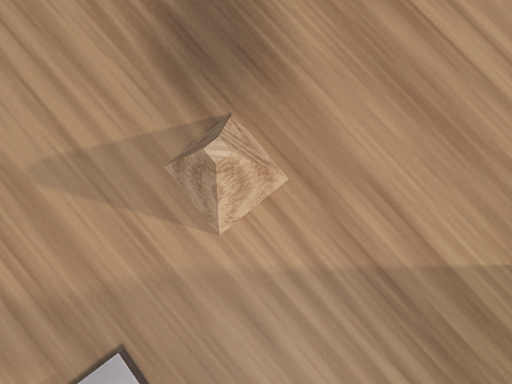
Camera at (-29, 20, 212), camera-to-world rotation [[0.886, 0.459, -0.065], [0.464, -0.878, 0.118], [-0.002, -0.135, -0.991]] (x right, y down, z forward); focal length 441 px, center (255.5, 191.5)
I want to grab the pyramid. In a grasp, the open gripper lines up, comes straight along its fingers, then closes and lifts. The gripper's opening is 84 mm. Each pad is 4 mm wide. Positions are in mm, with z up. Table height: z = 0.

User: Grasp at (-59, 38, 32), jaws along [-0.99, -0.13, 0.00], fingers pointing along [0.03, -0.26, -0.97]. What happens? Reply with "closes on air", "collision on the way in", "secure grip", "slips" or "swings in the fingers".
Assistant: slips
